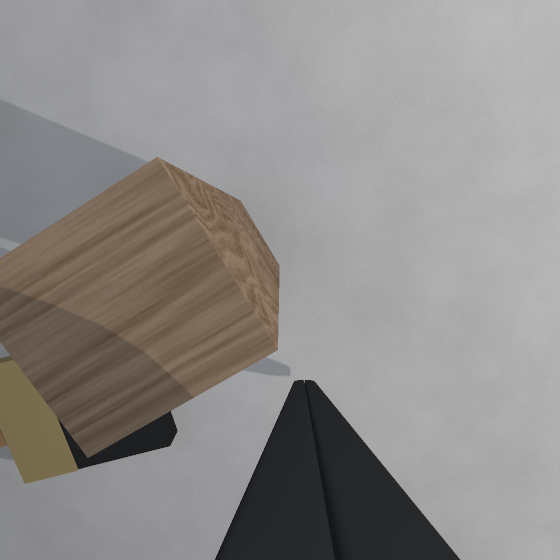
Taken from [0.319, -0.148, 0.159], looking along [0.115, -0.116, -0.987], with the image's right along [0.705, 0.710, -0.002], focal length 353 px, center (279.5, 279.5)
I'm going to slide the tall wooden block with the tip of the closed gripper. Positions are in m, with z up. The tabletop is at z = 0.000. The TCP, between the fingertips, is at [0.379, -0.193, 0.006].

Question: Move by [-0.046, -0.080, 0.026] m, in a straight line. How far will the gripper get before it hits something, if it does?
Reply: All the way

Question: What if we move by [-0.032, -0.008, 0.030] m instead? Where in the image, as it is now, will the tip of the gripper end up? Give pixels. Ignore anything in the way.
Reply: [233, 376]

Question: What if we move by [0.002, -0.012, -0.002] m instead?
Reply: [288, 400]

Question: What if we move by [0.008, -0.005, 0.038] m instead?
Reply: [315, 455]
